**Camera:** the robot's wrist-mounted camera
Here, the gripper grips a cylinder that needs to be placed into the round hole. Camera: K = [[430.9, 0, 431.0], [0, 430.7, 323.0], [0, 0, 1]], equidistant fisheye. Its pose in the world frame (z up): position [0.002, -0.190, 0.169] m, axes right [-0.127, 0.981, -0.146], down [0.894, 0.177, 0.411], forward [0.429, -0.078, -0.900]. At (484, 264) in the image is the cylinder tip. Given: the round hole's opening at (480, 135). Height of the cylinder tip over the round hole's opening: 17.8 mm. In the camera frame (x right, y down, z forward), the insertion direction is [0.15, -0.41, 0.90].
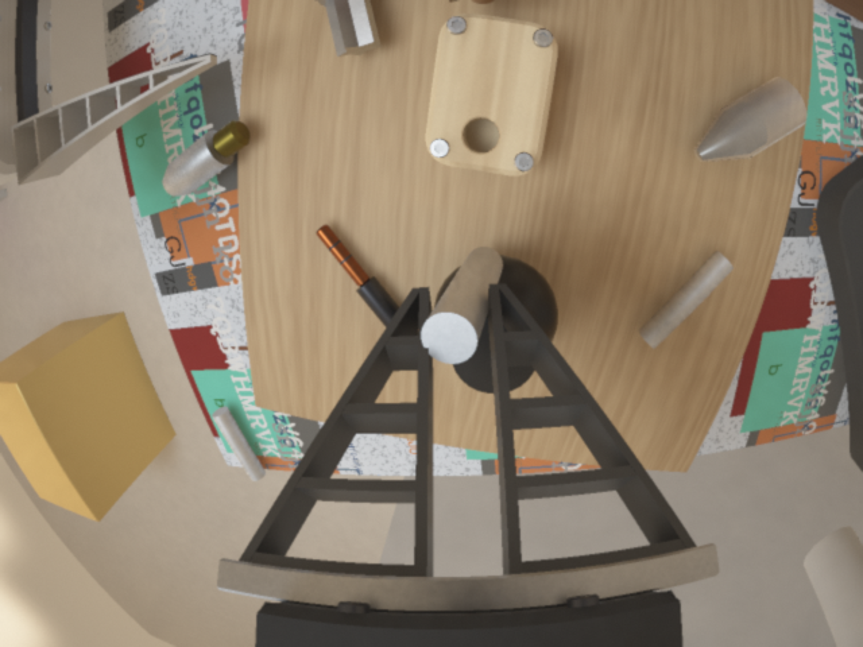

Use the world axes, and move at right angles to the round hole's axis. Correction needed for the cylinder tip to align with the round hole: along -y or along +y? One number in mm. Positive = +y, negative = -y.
-7
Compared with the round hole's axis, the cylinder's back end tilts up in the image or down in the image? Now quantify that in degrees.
0°
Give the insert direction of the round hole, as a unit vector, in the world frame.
[0.00, 0.00, -1.00]
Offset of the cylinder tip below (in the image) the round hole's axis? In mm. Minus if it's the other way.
38
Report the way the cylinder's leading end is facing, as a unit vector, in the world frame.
[-0.02, 0.10, -0.99]
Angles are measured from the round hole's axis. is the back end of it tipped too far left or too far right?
left
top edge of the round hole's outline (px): (481, 117)
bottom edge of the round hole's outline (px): (480, 153)
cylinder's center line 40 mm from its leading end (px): (458, 319)
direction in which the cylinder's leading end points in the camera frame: [0.25, -0.41, 0.88]
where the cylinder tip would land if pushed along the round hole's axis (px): (485, 249)
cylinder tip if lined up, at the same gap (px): (478, 134)
